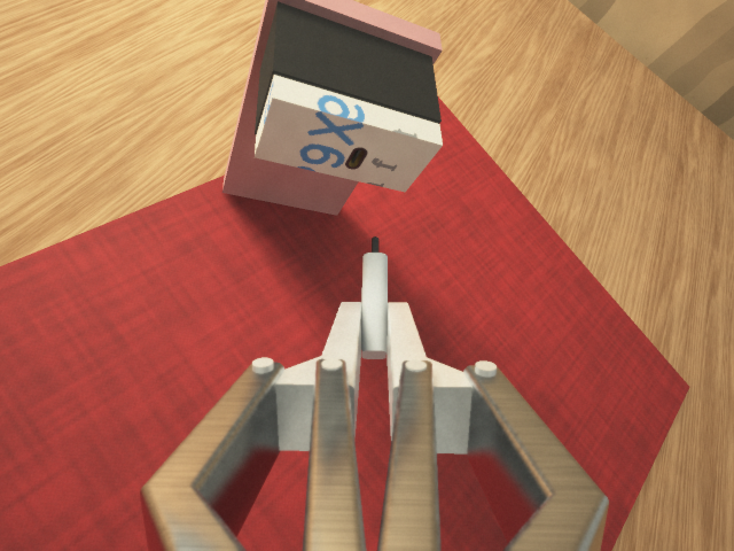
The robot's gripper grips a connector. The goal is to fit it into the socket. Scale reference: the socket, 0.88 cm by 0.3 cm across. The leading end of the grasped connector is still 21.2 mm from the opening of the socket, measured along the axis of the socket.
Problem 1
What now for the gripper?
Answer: Swing the connector's back end 3.4° to the right and 4.7° toward the viewer, pivoting on its tip. Twist it 23.6° clockwise, as seen from its back end. Move the connector 5 mm to the left and 18 mm toward the viewer. Then slide it straight in.
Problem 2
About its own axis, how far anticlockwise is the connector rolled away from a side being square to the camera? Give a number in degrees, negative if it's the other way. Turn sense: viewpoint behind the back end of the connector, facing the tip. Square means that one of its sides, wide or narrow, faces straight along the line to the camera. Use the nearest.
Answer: 0.0
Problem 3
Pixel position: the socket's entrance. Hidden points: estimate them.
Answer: [356, 158]
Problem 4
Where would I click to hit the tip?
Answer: [375, 241]
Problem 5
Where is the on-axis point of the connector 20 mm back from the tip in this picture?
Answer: [374, 296]
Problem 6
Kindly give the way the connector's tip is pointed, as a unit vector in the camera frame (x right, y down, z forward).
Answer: [0.02, -0.93, 0.37]
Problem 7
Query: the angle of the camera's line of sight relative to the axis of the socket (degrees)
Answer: 49.6
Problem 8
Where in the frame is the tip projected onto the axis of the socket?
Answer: [358, 212]
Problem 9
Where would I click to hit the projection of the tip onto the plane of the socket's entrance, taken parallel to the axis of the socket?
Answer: [372, 191]
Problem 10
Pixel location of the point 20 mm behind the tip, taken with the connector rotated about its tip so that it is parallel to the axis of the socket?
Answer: [378, 295]
